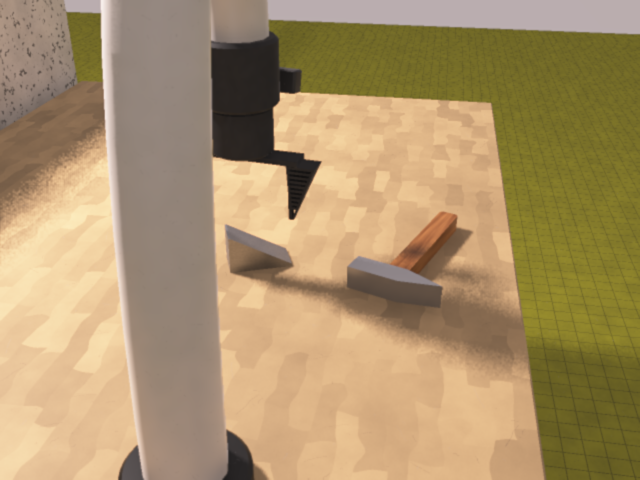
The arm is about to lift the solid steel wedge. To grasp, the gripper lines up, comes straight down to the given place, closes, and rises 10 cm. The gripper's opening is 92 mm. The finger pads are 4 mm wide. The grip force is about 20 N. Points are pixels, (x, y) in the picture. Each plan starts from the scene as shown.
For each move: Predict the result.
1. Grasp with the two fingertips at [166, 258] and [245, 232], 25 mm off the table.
A finger catches its edge, and pushes it aside.
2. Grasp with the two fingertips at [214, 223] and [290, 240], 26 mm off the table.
The fingers miss it, and close on air.
